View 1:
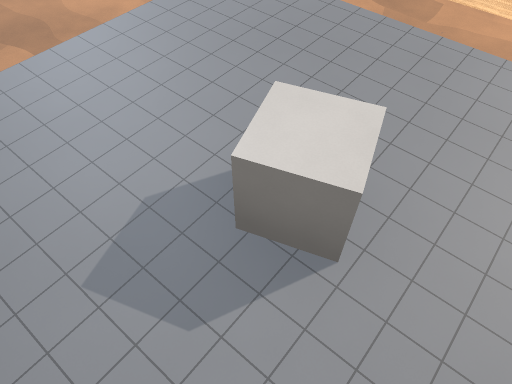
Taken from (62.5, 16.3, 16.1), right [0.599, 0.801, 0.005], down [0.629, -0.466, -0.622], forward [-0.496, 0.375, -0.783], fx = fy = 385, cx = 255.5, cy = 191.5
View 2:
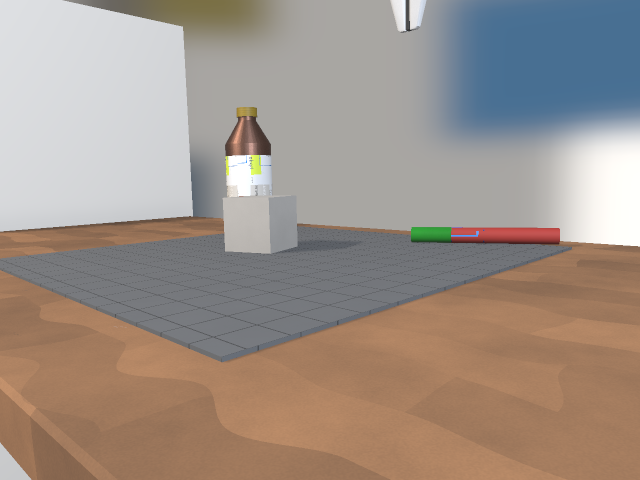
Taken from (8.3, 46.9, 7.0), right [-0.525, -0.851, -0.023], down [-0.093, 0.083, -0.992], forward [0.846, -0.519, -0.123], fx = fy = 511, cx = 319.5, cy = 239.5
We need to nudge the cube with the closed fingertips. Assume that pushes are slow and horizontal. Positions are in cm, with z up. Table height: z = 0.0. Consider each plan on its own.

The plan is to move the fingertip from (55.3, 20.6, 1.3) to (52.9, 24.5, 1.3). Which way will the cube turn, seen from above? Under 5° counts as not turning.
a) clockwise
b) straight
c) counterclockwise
a

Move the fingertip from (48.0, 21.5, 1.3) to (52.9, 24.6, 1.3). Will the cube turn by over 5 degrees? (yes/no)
no

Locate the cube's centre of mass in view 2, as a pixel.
(261, 222)

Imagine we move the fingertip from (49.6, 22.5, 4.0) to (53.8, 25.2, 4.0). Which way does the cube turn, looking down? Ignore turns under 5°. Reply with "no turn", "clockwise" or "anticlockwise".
no turn

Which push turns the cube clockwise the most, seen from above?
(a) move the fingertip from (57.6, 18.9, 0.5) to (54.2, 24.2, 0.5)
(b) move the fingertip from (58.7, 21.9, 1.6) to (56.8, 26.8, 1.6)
(a)
